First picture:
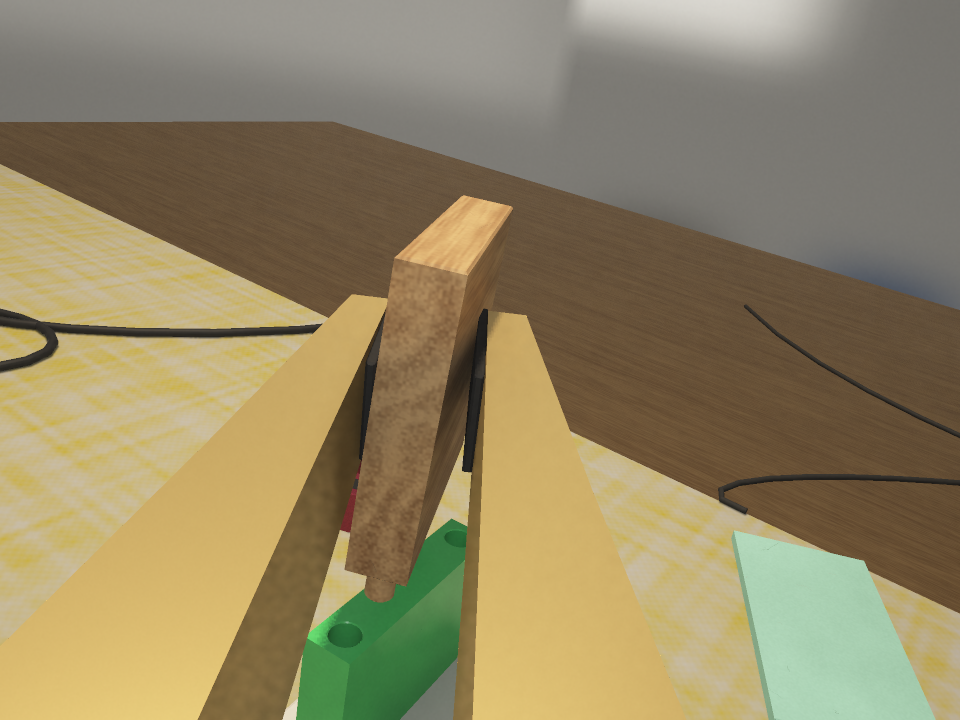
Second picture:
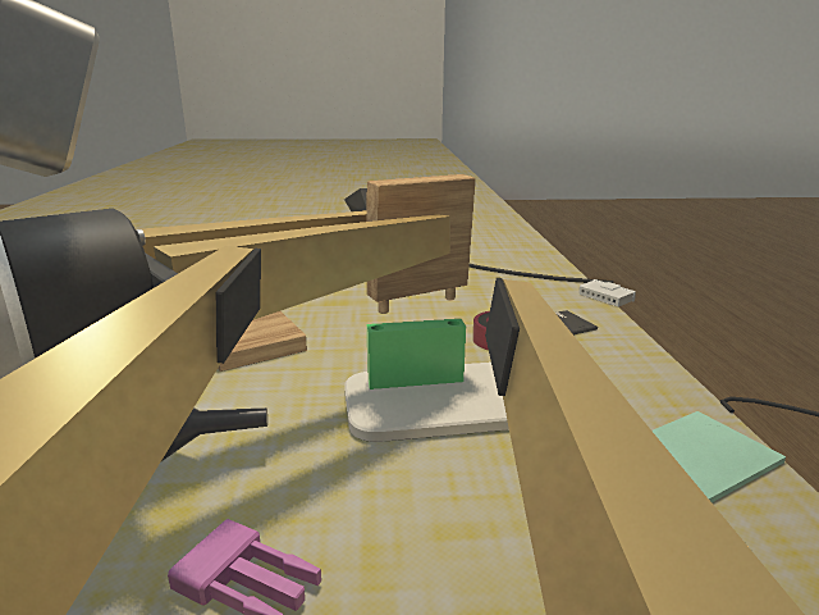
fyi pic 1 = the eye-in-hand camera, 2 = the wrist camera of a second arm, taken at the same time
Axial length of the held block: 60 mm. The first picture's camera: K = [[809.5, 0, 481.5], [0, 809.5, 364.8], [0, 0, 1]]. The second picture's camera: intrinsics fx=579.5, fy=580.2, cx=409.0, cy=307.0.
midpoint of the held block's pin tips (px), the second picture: x=417, y=305
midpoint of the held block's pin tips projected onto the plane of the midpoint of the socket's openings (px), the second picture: x=417, y=322
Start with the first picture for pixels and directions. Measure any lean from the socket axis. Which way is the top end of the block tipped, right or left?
It's tipped right.
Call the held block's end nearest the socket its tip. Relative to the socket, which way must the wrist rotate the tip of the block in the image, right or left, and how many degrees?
Right, 2 degrees
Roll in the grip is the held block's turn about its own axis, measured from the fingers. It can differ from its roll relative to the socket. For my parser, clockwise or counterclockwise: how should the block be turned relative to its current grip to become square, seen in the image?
counterclockwise
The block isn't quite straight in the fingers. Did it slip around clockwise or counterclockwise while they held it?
It slipped around clockwise, 8 degrees.
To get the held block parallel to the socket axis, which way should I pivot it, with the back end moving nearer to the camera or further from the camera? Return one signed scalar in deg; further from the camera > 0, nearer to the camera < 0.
-1
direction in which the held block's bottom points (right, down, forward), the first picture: [-0.19, 0.90, 0.38]
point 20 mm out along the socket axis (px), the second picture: x=416, y=285
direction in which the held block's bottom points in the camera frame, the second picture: [-0.03, 0.92, 0.39]
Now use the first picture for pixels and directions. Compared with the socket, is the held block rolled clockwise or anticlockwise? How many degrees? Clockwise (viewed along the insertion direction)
anticlockwise, 21°
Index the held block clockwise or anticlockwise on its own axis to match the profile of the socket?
clockwise
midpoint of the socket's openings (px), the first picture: x=407, y=581
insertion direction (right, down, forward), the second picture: [0.00, 0.93, 0.37]
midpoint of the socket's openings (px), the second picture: x=416, y=325
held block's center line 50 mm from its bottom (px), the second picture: x=422, y=201
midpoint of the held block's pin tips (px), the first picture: x=405, y=534
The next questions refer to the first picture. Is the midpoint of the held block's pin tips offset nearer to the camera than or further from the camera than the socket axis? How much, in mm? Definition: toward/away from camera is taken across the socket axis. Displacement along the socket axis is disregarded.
further, 2.5 mm
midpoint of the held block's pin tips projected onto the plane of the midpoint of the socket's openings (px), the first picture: x=399, y=571
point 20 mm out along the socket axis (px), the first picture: x=421, y=493
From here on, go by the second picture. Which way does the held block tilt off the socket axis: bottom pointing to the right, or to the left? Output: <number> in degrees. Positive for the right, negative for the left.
-2
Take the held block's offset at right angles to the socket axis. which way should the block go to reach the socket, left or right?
left
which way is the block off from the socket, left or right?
right
